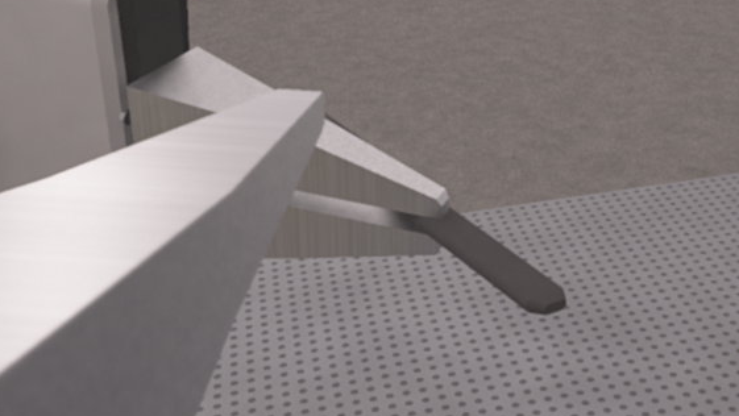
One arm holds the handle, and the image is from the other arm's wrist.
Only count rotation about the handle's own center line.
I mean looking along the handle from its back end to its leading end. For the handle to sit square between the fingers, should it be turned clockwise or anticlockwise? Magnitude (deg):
Clockwise, 8°

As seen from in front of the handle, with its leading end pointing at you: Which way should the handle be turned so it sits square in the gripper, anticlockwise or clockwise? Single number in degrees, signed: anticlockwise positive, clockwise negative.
8
